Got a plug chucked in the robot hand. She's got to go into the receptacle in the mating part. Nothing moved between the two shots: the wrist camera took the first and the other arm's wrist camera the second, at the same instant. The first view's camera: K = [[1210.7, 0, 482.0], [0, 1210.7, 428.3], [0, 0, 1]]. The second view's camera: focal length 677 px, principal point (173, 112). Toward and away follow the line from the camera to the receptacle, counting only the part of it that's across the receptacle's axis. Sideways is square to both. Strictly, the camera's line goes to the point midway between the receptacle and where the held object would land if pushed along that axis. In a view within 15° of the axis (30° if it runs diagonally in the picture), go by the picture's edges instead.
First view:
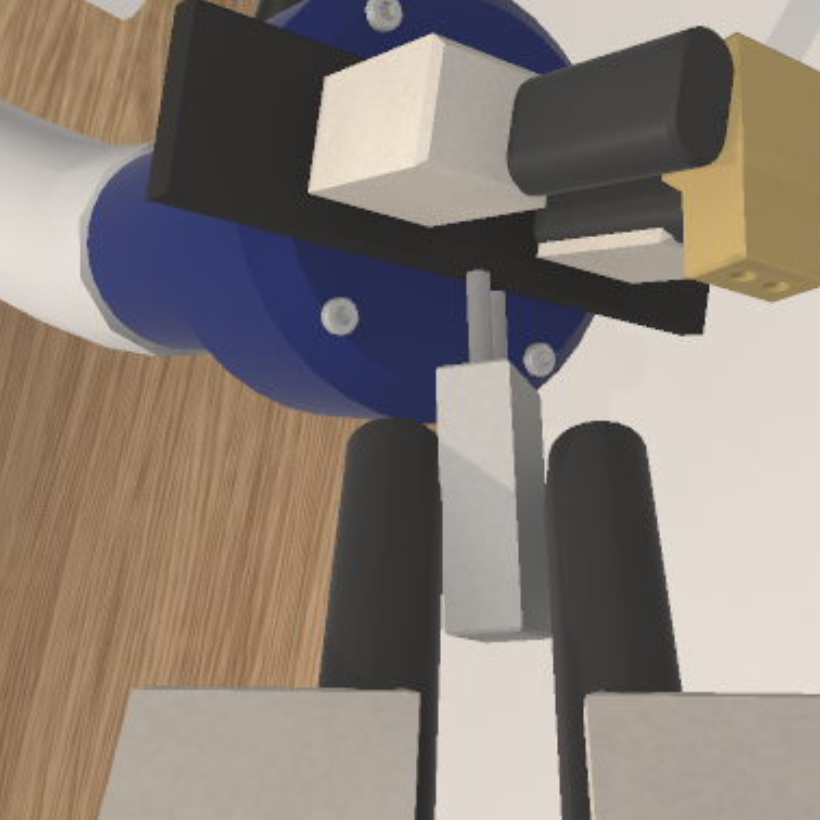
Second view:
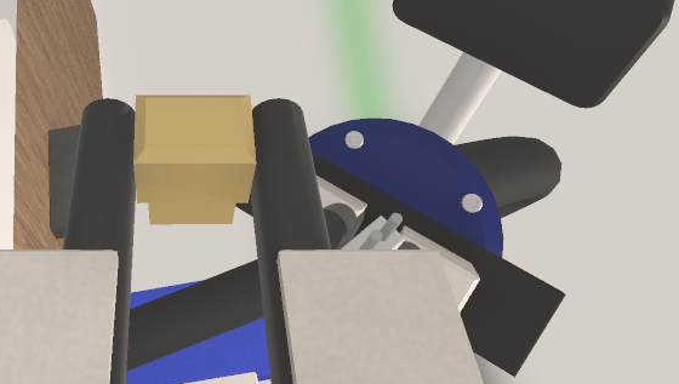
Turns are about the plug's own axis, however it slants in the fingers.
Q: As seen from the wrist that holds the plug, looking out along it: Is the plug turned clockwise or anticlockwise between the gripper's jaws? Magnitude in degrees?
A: 17° anticlockwise
